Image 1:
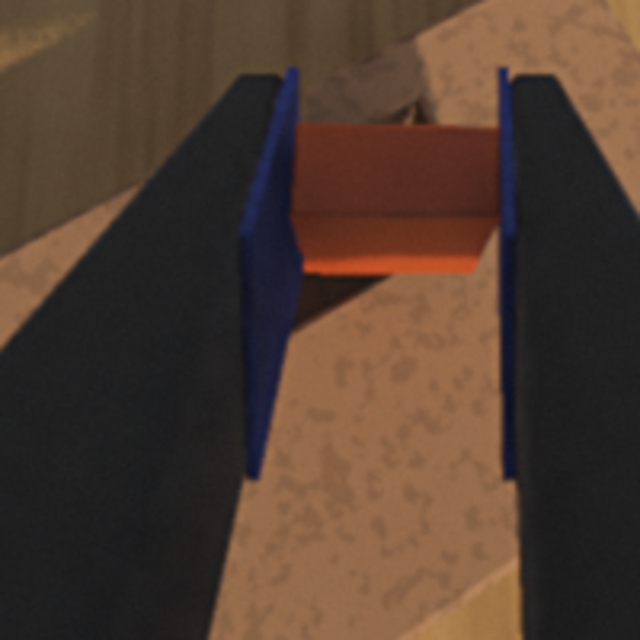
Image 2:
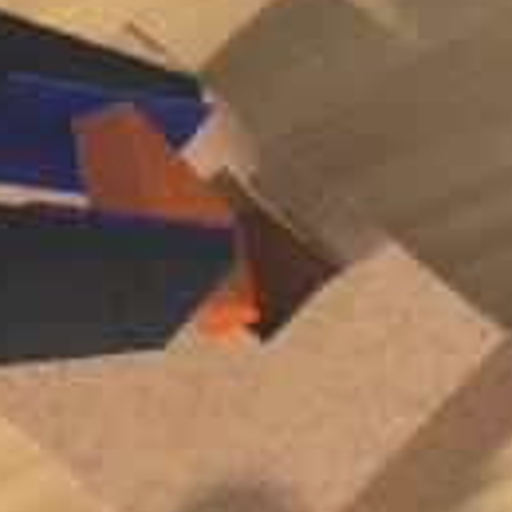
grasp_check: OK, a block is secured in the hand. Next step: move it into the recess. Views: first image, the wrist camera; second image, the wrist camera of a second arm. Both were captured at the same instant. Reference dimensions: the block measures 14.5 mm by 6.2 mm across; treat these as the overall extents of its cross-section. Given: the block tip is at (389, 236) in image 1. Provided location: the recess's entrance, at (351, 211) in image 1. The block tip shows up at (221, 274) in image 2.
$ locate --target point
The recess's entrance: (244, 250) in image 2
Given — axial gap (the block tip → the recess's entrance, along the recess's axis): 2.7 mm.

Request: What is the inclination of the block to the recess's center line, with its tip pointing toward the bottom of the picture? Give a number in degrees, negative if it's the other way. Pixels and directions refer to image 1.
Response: -1

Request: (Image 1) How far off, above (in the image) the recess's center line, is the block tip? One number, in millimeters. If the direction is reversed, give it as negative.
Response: -2

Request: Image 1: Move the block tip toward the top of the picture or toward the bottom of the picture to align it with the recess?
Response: up

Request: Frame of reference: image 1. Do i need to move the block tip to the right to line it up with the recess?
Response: no

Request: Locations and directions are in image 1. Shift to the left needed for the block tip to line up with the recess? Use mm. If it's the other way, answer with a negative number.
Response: 3

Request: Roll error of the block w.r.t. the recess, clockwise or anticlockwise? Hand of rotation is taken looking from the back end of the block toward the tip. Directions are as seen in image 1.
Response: clockwise

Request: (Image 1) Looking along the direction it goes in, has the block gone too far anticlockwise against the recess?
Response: No

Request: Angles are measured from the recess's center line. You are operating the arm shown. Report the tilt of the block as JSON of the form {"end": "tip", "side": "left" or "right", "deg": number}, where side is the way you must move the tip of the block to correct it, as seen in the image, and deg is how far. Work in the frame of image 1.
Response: {"end": "tip", "side": "left", "deg": 2}

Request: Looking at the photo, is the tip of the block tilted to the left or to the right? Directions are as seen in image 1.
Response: To the right.

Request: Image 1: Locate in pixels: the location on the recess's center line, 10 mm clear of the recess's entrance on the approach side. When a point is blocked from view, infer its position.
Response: (353, 188)

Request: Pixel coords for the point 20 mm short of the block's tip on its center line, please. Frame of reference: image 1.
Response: (394, 195)

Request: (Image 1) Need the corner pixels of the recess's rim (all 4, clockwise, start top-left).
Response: (218, 207), (417, 98), (482, 215), (278, 336)

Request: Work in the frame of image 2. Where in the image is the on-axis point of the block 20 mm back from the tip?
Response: (150, 204)

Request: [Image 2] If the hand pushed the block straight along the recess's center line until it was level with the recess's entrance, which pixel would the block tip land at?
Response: (229, 283)

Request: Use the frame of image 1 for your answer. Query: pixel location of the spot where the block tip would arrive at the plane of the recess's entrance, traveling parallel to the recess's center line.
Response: (388, 241)

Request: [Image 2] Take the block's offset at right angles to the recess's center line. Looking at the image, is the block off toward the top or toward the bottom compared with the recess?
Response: It's off toward the bottom of the image.

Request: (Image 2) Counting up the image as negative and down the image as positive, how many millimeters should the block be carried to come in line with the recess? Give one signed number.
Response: -4 mm
